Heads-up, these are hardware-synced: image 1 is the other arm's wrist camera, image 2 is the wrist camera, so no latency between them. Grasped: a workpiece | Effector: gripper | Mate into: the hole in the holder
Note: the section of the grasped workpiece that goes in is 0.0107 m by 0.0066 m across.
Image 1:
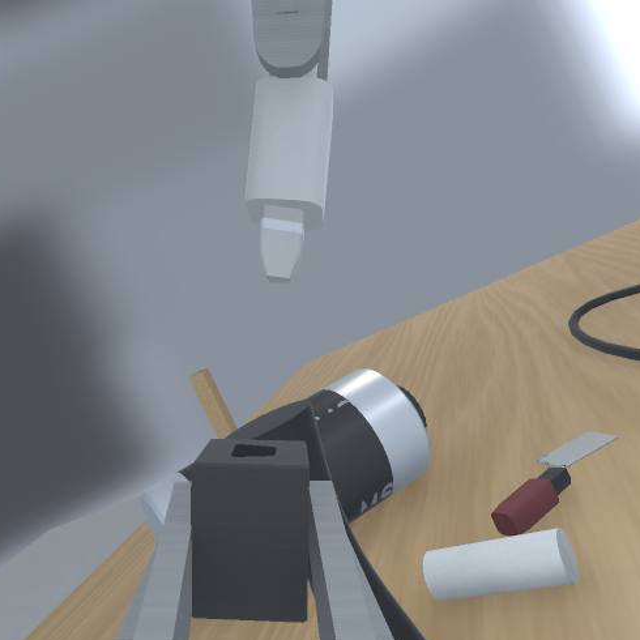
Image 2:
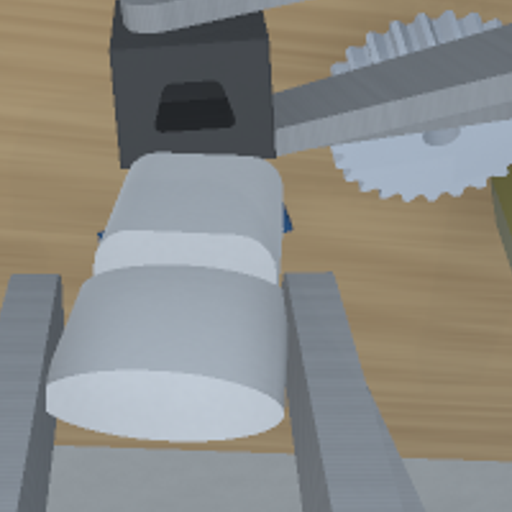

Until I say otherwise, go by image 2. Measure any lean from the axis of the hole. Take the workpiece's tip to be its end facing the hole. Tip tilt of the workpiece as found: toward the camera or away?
As found, the tip is tilted 4° away from the camera.

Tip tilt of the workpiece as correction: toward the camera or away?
As correction, the tip should be tilted 4° toward the camera.
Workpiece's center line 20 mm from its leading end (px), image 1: [290, 163]
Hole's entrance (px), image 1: [254, 450]
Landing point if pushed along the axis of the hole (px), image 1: [276, 453]
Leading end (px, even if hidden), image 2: [212, 171]

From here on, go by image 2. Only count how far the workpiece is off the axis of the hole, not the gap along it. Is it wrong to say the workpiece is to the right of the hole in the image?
No

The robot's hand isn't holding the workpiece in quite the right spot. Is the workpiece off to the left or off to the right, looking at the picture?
It's off to the right.
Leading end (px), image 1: [279, 279]
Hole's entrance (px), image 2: [193, 106]
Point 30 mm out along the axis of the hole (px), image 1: [256, 272]

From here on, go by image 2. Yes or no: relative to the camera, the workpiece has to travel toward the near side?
No
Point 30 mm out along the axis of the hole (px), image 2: [199, 207]
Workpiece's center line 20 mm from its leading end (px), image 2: [195, 245]
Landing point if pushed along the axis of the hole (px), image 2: [205, 79]

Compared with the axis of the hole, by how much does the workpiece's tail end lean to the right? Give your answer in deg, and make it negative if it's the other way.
-7

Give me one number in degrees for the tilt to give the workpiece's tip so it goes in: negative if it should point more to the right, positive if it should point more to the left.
+7°

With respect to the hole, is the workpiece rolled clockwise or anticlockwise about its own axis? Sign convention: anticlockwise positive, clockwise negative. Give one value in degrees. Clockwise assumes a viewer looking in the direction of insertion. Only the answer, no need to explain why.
-4
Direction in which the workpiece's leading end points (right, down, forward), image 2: [0.12, -0.21, 0.97]
